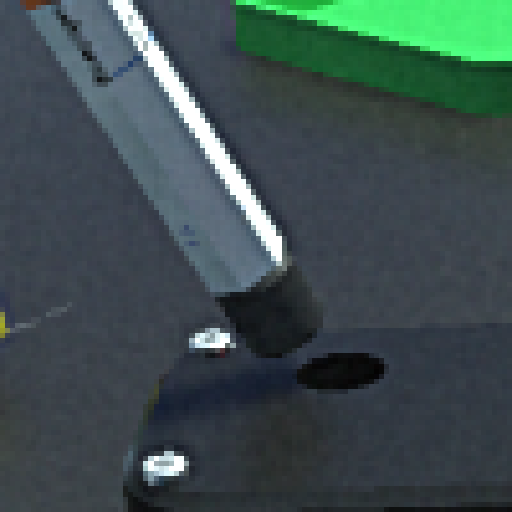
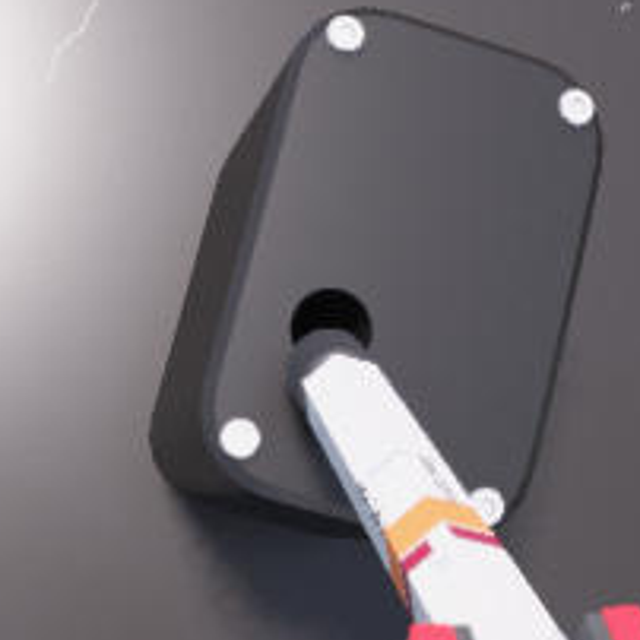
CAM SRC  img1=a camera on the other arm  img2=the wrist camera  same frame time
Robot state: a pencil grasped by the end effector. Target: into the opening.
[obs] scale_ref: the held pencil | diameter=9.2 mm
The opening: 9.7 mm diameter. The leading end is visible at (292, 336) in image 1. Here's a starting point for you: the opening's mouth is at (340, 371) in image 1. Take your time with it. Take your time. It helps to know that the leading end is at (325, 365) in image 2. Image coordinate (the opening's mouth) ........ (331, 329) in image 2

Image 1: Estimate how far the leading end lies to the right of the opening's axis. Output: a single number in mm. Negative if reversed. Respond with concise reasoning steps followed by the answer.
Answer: Leading end at (292, 336), opening at (340, 371)
Gap along the axis ≈ 4.1 mm
Pushed straight in, it lands at (296, 371)
Its miss has a component of 44.1 px left
Scale that way ≈ 9.46 px/mm
Offset = 44.1 / 9.46 = 4.7 mm
=> -4.7

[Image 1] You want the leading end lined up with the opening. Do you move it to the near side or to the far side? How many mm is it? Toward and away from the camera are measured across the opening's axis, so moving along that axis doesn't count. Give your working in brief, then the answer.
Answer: Image 1: leading end at (292, 336), opening at (340, 371)
Image 2: leading end at (325, 365), opening at (331, 329)
Let g be the gap along the axis, d the offset away from image 1's camera, and s the offset to the right in image 1
s ≈ -4.7 mm
In image 1 it looks 4.2 mm out along the axis: 0.91 g + 0.42 d = 4.2
In image 2 it looks -2.6 mm out along the axis: 0.24 g - 0.79 d + 0.57 s = -2.6
Solving: g = 4.1 mm, d = 1.1 mm
=> Near side, 1.1 mm

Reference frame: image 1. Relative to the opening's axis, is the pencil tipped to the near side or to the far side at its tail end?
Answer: Near side

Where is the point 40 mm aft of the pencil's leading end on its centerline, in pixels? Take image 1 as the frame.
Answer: (93, 29)

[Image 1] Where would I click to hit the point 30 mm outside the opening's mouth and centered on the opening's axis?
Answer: (313, 103)

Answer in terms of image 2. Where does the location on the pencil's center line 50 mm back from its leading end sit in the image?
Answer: (446, 565)

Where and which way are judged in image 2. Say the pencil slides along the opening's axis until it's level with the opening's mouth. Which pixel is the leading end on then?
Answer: (317, 368)
